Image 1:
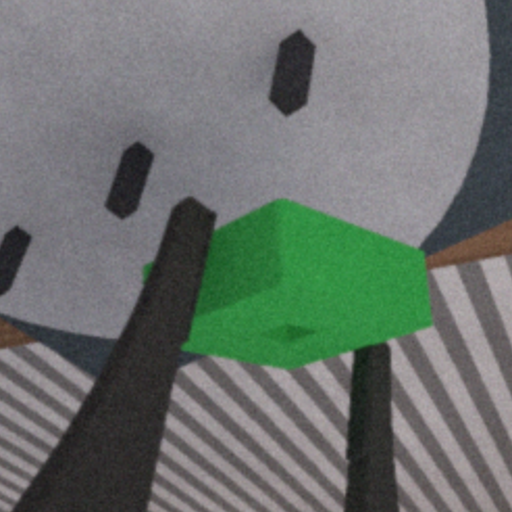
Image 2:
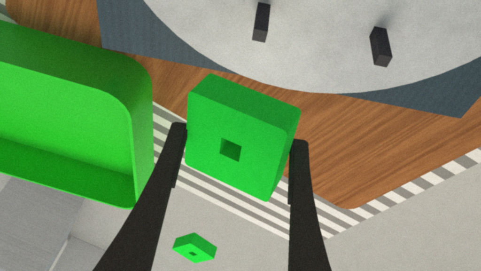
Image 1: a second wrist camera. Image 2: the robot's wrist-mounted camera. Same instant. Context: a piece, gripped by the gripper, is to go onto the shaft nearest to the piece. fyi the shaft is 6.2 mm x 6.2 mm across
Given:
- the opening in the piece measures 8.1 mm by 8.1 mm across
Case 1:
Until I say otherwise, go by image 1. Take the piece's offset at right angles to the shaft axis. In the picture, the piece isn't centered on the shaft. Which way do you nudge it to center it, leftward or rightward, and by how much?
Leftward, 4.3 mm

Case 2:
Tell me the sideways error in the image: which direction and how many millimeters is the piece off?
Right, 4.3 mm

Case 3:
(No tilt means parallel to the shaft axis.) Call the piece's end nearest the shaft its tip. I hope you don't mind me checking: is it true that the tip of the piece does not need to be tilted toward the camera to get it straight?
Yes

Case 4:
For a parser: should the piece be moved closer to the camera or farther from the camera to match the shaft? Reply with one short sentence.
It should be moved farther from the camera.

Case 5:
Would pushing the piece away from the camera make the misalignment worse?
No

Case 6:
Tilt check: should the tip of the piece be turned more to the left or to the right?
right

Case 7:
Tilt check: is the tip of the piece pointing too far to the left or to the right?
left

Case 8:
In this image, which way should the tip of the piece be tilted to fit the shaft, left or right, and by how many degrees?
Right, 11 degrees

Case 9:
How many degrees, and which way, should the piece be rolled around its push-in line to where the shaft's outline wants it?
4° clockwise.

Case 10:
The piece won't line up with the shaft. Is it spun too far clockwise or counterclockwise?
It's spun 4° too far counterclockwise.
